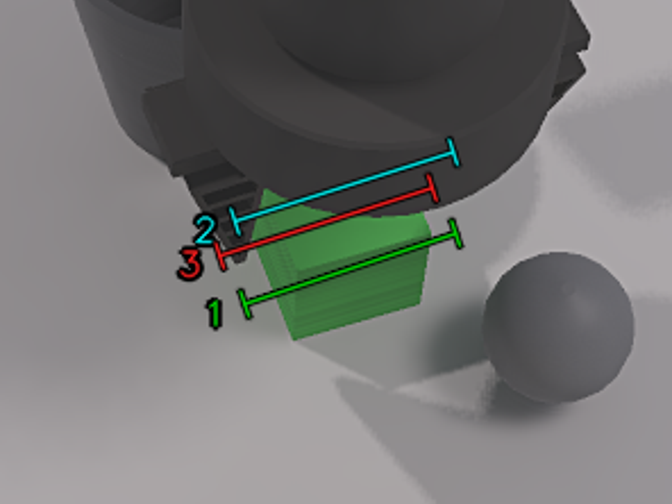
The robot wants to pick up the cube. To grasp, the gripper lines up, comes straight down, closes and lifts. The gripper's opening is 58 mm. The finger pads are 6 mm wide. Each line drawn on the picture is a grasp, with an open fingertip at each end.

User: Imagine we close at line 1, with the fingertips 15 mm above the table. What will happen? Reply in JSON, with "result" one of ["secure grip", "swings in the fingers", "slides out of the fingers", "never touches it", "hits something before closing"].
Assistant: {"result": "secure grip"}
